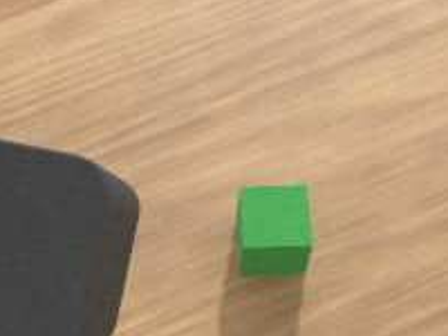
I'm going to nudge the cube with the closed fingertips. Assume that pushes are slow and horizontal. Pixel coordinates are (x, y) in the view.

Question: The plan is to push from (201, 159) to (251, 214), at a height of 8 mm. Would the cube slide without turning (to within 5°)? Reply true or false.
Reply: false
